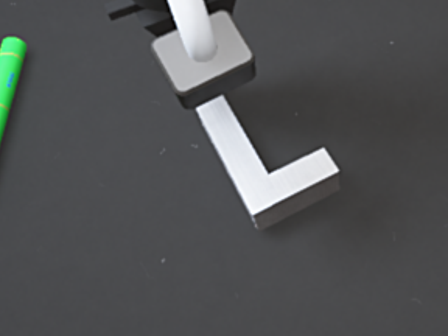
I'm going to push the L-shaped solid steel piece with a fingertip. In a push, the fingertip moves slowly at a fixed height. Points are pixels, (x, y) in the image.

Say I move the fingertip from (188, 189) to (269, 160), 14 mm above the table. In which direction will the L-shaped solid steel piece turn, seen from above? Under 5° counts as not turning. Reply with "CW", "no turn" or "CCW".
no turn
